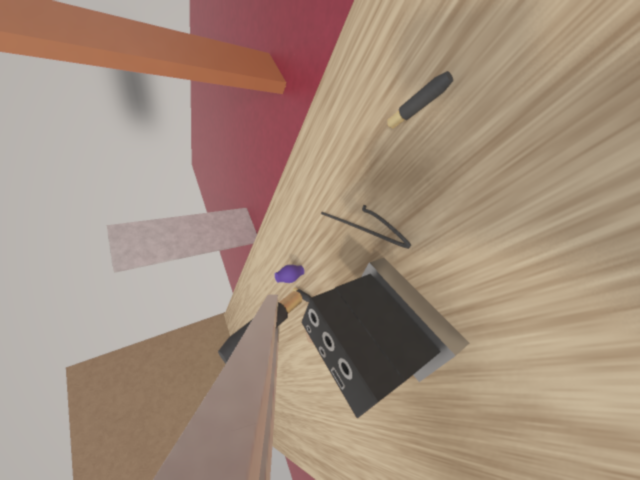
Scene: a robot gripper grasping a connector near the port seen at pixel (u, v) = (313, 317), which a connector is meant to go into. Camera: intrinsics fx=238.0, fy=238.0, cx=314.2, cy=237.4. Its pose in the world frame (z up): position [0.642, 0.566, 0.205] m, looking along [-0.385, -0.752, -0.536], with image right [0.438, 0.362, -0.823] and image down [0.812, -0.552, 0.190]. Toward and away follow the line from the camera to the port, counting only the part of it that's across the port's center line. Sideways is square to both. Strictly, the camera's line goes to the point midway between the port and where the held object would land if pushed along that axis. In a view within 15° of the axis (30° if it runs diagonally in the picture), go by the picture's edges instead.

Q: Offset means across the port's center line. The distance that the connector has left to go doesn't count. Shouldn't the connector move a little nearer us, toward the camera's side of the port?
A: No
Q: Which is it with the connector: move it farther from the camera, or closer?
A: Move it farther from the camera, 43.6 mm.
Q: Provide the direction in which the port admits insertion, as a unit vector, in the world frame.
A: [0.00, 0.00, -1.00]
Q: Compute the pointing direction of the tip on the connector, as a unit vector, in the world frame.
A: [-0.29, -0.02, -0.96]
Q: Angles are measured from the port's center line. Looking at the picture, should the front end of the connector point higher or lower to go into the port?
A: lower
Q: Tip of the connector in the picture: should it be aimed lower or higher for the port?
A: lower
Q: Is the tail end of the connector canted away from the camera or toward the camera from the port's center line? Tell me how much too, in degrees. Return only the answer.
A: Toward, 4.0 degrees
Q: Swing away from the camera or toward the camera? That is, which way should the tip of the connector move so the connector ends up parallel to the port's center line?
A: Toward
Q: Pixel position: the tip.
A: (298, 295)
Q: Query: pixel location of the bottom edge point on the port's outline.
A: (315, 323)
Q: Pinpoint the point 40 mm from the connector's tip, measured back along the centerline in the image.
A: (240, 342)
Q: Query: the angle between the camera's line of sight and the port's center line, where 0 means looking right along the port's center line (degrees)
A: 63.7 degrees
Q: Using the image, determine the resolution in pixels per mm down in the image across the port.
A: 1.3
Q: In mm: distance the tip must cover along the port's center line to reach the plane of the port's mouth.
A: 25.8 mm
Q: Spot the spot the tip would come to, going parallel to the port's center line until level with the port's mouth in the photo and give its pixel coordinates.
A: (332, 283)
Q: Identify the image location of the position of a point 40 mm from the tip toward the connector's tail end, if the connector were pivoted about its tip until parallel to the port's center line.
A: (229, 321)
